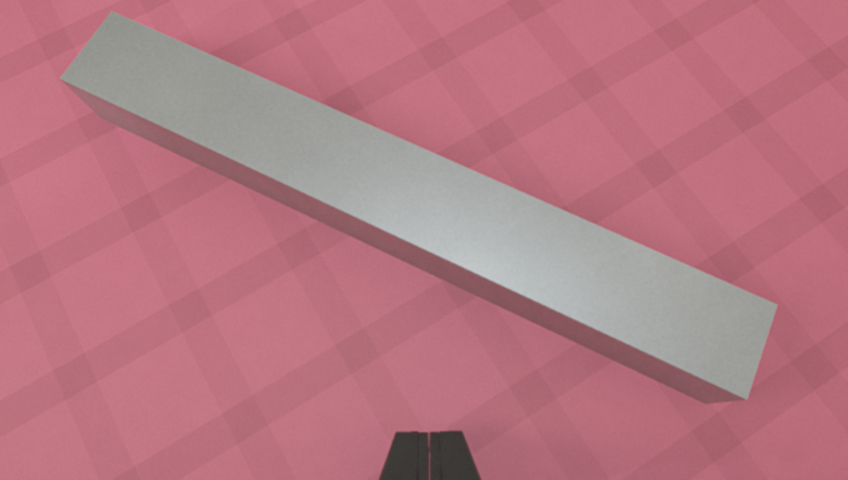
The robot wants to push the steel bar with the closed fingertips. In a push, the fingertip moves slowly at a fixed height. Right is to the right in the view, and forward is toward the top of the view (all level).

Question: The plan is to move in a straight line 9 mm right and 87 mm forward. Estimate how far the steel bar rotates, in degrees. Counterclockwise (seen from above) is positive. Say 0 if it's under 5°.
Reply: 33

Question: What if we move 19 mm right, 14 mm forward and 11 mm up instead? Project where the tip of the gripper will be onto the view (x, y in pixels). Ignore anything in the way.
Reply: (519, 412)
